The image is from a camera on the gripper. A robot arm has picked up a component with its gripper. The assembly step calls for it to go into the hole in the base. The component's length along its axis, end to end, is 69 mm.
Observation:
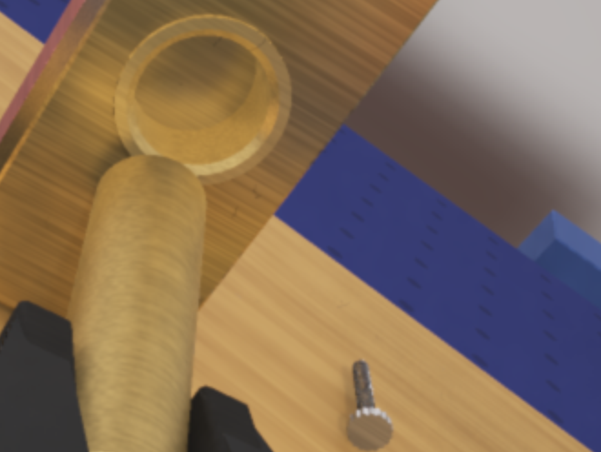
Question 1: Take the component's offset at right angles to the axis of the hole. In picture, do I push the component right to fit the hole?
Yes
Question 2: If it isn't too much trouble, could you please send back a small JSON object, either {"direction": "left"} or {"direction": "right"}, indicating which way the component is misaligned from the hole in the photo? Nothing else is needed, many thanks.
{"direction": "left"}
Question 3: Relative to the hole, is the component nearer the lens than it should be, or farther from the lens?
Farther
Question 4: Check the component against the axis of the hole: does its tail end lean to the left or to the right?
left
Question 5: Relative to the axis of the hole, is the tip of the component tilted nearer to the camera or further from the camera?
nearer
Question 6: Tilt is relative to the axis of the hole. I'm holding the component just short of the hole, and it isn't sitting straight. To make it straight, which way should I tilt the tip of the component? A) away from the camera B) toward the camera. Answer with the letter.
A
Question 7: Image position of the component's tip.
(150, 203)
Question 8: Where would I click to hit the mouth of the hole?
(202, 105)
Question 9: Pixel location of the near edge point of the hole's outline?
(190, 39)
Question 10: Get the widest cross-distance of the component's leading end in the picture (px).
112 px
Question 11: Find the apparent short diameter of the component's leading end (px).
95 px
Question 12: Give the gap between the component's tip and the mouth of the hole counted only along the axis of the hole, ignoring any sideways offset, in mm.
3.4 mm
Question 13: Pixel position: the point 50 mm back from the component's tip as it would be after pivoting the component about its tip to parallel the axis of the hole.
(174, 373)
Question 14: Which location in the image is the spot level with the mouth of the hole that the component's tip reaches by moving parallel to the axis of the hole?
(148, 195)
